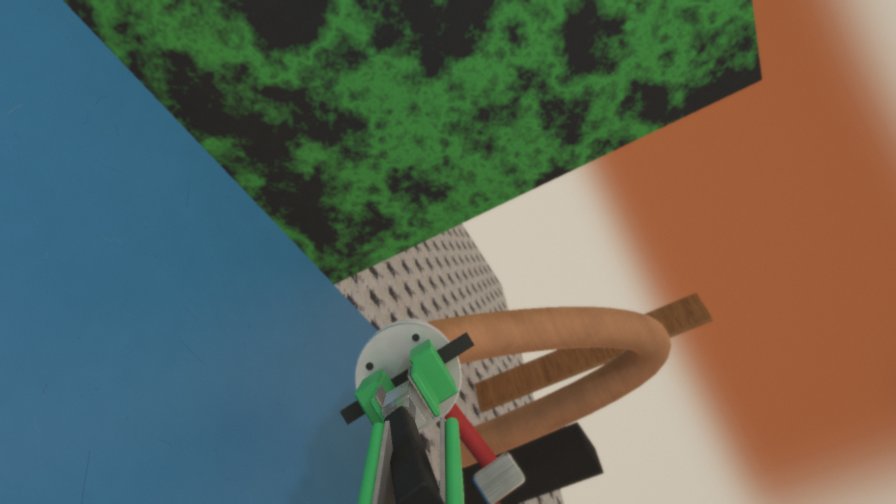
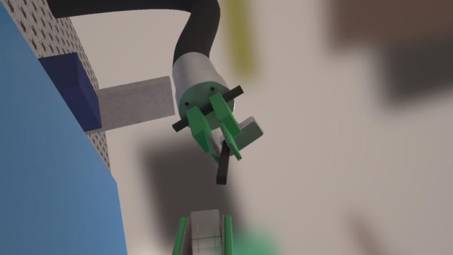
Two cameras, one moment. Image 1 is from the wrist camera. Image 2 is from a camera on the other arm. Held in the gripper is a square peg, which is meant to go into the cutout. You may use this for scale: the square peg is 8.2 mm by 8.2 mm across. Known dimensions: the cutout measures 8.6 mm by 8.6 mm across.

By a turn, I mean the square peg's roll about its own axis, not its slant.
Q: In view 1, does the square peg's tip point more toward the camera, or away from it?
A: away
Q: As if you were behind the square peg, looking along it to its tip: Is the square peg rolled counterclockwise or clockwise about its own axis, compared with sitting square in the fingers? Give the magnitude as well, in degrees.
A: counterclockwise, 32°
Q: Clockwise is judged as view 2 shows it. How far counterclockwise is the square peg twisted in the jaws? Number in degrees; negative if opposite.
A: -32
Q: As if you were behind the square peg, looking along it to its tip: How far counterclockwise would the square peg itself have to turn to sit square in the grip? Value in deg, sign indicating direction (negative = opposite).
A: -32
